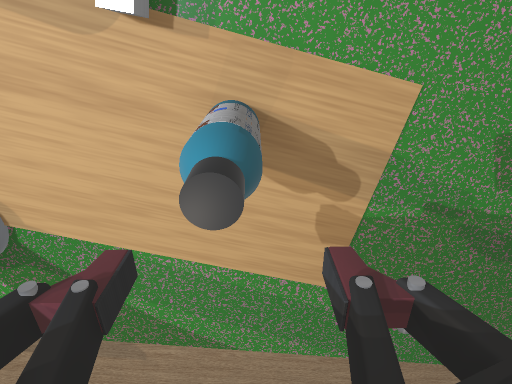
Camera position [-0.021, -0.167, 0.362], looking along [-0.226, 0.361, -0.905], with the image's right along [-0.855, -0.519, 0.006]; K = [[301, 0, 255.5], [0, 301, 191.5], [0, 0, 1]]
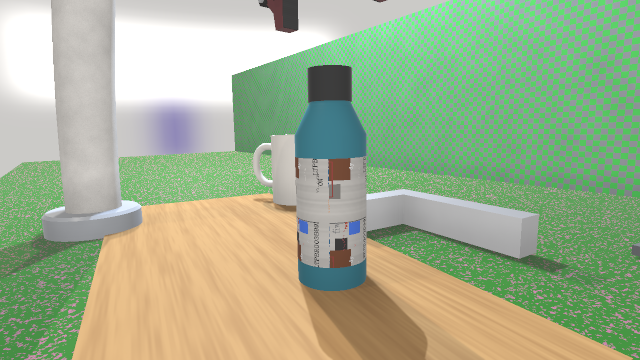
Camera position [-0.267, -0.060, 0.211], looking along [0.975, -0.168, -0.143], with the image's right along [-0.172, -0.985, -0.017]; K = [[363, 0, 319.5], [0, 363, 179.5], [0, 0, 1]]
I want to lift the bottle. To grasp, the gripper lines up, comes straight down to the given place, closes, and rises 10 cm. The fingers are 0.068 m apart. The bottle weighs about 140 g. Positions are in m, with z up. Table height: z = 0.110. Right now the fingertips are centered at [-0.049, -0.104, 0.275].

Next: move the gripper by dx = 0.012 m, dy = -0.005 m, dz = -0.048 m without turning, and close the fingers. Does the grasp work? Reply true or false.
true
